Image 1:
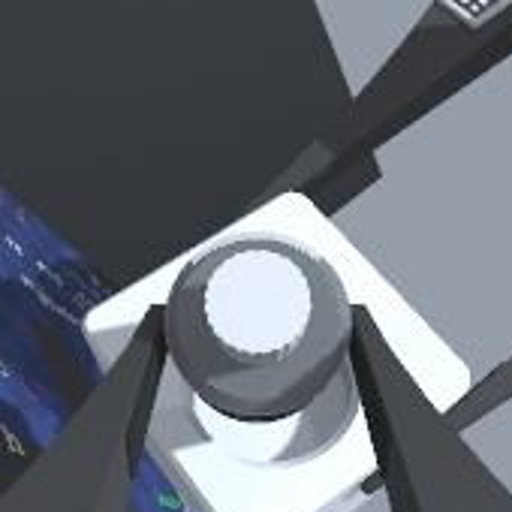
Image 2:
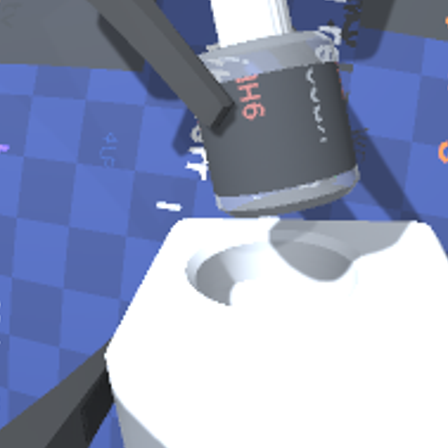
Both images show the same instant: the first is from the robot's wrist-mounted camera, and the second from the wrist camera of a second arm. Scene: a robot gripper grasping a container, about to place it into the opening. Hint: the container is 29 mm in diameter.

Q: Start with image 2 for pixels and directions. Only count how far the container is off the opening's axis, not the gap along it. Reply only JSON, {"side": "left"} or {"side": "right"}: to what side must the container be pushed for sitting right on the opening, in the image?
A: {"side": "left"}
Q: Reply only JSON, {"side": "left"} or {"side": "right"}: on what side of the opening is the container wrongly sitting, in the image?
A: {"side": "right"}
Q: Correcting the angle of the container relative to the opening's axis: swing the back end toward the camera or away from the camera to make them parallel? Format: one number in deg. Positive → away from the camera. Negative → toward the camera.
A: -10
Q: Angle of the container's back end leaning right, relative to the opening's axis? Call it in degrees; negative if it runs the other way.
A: -12
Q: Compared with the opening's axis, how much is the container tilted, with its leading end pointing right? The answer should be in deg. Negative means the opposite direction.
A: 12
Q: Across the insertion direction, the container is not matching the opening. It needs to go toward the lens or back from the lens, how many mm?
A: Toward the lens, 1.5 mm.
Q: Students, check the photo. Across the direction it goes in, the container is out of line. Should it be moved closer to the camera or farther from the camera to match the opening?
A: Closer
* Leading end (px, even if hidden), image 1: [257, 349]
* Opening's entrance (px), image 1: [271, 381]
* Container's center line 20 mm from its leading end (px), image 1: [257, 331]
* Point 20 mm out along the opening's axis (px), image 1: [273, 341]
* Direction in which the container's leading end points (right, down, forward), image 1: [0.00, 0.34, 0.94]
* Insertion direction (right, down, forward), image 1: [0.00, 0.58, 0.82]
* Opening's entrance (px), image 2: [277, 264]
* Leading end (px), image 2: [290, 200]
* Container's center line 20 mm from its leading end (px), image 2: [269, 102]
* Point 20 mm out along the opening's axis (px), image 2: [276, 172]
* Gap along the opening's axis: 13.7 mm
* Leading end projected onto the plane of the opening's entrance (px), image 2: [290, 261]
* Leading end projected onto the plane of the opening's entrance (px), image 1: [257, 375]
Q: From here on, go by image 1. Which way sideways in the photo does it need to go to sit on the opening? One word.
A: right
